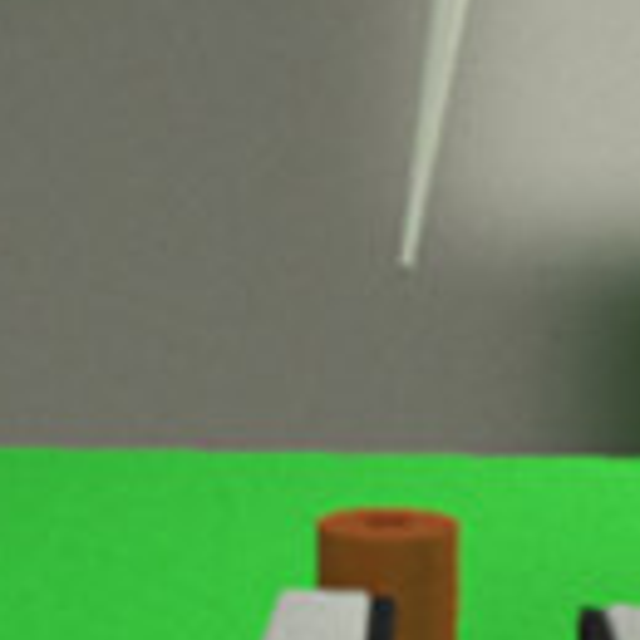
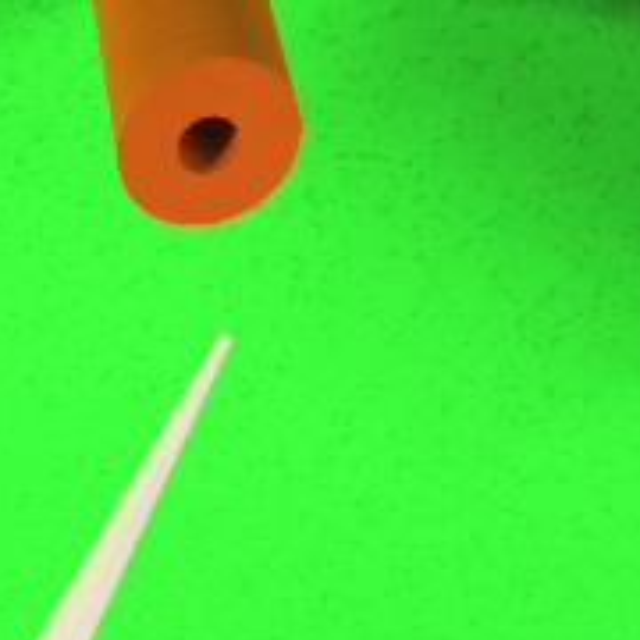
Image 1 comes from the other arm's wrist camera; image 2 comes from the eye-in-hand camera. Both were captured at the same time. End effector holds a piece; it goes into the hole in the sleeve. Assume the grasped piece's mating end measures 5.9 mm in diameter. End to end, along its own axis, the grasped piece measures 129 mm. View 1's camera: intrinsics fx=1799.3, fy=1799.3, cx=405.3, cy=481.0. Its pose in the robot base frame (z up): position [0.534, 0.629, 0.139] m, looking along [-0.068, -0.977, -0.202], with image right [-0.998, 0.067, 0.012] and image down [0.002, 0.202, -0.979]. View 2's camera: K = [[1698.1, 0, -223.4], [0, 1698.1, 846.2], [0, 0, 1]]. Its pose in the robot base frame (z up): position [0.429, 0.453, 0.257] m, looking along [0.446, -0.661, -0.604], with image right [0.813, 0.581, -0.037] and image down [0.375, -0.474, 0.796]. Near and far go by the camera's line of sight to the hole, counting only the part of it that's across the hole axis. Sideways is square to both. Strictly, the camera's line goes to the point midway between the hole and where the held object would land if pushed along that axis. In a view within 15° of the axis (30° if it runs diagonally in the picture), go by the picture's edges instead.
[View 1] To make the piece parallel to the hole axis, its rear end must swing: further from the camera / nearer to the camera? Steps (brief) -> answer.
If it were straight, the piece would be seen about 85° from end-on
It's seen about 118° from end-on
Its rear end leans 118 - 85 = 33° further from the camera, so its tip points nearer to the camera
Answer: nearer
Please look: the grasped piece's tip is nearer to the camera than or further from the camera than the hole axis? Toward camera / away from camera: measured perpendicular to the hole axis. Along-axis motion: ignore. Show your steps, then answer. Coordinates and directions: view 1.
View 1: tip at (405, 268), hole at (388, 522)
View 2: tip at (225, 338), hole at (208, 145)
Let g be the gap along the axis, d the offset away from view 1's camera, and s the offset to the right in view 1
s ≈ 1.9 mm
In view 1 it looks 33.2 mm out along the axis: 0.97 g + 0.22 d = 33.2
In view 2 it looks -2.1 mm across the axis (right is positive): -0.88 d - 0.48 s = -2.1
Solving: g = 33.9 mm, d = 1.4 mm
Answer: further
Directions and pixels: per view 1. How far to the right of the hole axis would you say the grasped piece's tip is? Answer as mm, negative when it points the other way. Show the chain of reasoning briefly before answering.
Tip at (405, 268), hole at (388, 522)
Gap along the axis ≈ 33.8 mm
Pushed straight in, it lands at (402, 520)
Its miss has a component of 13.9 px to the right
Scale that way ≈ 7.44 px/mm
Offset = 13.9 / 7.44 = 1.9 mm
Answer: 1.9
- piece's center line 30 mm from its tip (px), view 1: (436, 76)
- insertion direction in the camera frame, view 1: [-0.01, 0.98, 0.20]
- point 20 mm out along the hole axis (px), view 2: (231, 254)
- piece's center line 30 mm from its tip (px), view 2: (88, 595)
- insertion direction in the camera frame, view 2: [0.04, -0.80, 0.60]
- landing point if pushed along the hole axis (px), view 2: (186, 144)
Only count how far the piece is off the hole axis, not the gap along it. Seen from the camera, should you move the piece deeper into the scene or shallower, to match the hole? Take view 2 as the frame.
Deeper
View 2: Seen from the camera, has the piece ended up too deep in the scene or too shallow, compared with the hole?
Too shallow
